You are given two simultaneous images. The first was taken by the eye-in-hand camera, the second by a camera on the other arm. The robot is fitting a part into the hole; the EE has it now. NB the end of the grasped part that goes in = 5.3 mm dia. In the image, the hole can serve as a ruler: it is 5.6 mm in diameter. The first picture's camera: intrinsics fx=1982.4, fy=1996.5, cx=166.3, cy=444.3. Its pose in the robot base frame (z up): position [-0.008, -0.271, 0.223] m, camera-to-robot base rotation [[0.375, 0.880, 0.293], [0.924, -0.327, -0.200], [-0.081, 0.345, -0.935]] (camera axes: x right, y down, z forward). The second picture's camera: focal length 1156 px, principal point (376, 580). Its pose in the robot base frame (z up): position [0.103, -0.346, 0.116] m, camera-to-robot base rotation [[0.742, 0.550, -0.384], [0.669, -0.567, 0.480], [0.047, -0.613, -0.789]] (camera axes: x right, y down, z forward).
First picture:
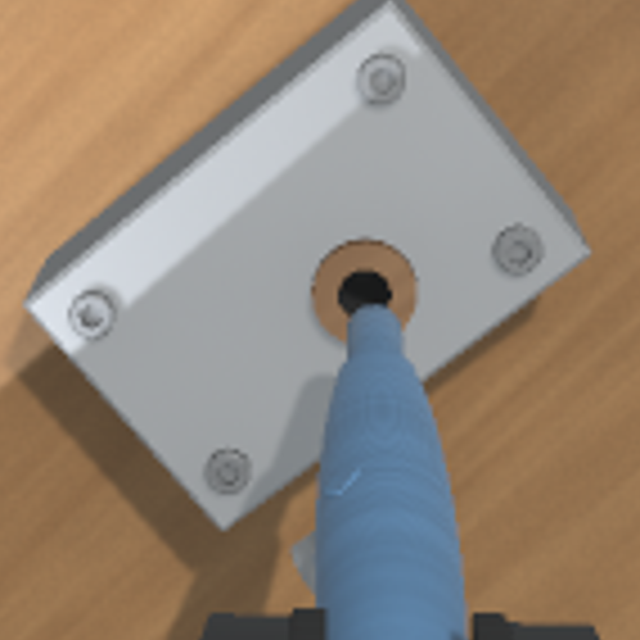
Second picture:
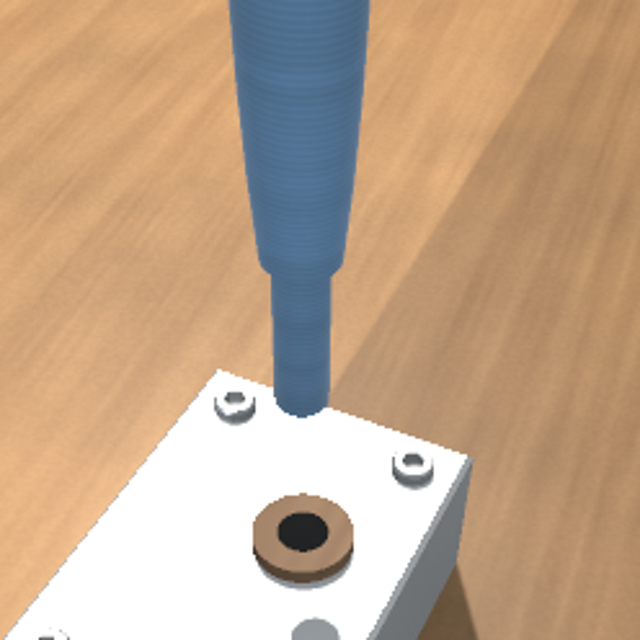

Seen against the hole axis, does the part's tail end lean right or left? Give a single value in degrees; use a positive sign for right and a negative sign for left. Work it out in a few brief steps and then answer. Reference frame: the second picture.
Tip at (301, 399)
30 mm back along its center line: (300, 105)
If it were straight, that would be at (300, 105)
The difference has a component of 0.0 px left
At about 13.32 px/mm, that's 0.0 / 13.32 = 0.0 mm
Its tail end leans asin(0.0 / 30) = 0° that way
Answer: 0
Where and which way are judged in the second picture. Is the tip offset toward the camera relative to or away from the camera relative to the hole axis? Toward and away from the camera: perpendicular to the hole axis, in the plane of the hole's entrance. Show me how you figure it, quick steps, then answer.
The second picture: tip at (301, 399), hole at (302, 531)
The first picture: tip at (374, 331), hole at (364, 295)
Let g be the gap along the axis, d the offset away from the second picture's camera, and s the offset to the right in the second picture
s ≈ 0.0 mm
In the second picture it looks 12.6 mm out along the axis: 0.65 g + 0.76 d = 12.6
In the first picture it looks 3.4 mm out along the axis: 0.27 g - 0.85 d + 0.45 s = 3.4
Solving: g = 17.5 mm, d = 1.6 mm
Answer: away
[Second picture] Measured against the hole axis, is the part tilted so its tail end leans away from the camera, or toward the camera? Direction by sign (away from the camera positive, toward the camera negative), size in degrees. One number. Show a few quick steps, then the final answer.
Tip at (301, 399)
30 mm back along its center line: (300, 105)
If it were straight, that would be at (300, 105)
The difference has a component of 0.0 px away from the camera
At about 7.17 px/mm, that's 0.0 / 7.17 = 0.0 mm
Its tail end leans asin(0.0 / 30) = 0° that way
Answer: 0
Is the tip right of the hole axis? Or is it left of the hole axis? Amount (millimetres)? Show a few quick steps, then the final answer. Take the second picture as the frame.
Tip at (301, 399), hole at (302, 531)
Gap along the axis ≈ 17.7 mm
Pushed straight in, it lands at (302, 520)
Its miss has a component of 0.2 px left
Scale that way ≈ 9.33 px/mm
Offset = 0.2 / 9.33 = 0.0 mm
Answer: 0.0 mm
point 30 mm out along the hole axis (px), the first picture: (368, 387)
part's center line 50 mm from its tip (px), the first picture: (385, 533)
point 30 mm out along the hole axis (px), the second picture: (301, 307)
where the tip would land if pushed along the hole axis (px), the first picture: (371, 281)
